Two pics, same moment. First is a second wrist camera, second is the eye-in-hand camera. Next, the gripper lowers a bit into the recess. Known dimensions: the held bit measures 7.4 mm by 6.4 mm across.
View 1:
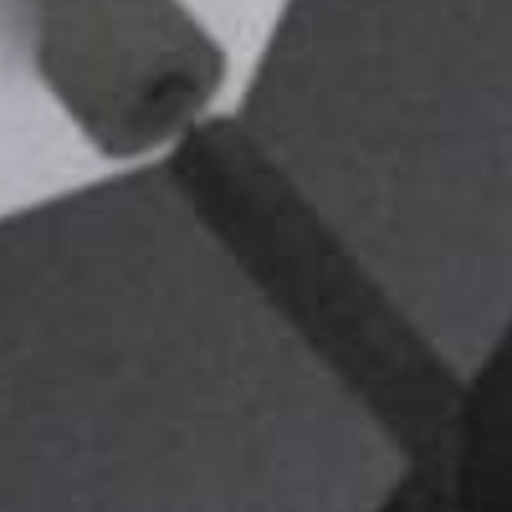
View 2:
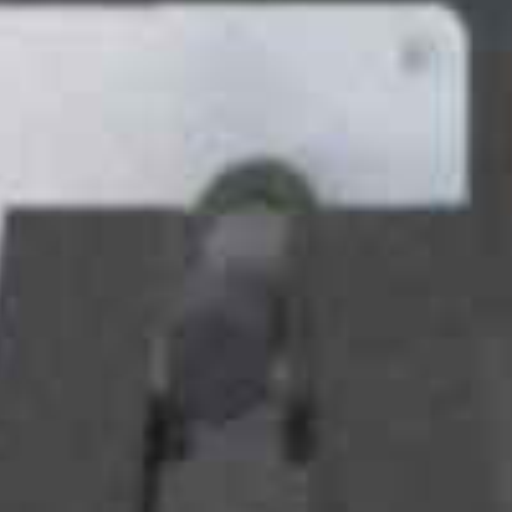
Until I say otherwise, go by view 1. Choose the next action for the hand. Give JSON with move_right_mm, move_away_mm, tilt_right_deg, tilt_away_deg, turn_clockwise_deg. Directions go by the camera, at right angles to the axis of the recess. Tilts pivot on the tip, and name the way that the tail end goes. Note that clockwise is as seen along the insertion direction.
{"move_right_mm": 0.0, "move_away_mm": 0.0, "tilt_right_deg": 0, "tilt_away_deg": 0, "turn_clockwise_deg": 0}

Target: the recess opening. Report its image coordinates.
[162, 102]

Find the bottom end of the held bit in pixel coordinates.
[195, 142]

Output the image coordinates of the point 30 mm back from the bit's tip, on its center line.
[436, 426]

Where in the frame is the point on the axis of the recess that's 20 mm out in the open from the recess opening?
[314, 282]

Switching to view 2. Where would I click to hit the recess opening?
[256, 228]

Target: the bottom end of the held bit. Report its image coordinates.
[255, 233]

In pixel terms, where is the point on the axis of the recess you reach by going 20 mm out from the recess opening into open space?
[248, 252]

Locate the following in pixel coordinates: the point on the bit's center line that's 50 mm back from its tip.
[228, 318]

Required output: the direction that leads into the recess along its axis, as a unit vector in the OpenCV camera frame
[0.06, 0.01, 1.00]

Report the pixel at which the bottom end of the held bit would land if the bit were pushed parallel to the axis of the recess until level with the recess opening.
[257, 228]

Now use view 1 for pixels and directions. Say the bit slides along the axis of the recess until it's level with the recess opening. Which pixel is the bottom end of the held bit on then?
[162, 103]

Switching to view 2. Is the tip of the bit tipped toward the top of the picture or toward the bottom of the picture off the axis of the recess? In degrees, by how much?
0°
